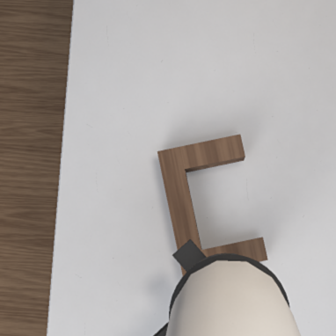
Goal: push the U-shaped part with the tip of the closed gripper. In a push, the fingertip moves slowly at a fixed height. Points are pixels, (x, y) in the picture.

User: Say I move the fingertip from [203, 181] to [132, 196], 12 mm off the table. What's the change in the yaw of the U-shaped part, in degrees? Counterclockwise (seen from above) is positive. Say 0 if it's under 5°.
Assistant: 38
